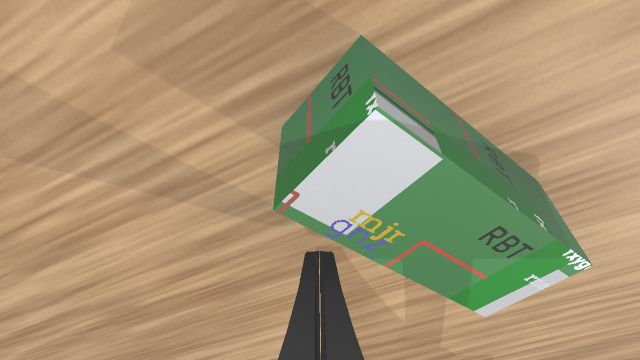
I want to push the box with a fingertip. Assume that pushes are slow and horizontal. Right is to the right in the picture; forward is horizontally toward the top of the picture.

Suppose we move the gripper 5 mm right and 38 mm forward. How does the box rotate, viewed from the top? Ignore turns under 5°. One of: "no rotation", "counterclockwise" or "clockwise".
clockwise

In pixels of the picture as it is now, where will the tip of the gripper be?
(341, 148)

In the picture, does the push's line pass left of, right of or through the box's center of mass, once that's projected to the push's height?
Left of it

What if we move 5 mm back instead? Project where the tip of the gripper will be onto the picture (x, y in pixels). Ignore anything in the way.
(319, 267)

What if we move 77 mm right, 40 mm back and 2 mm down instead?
(535, 317)
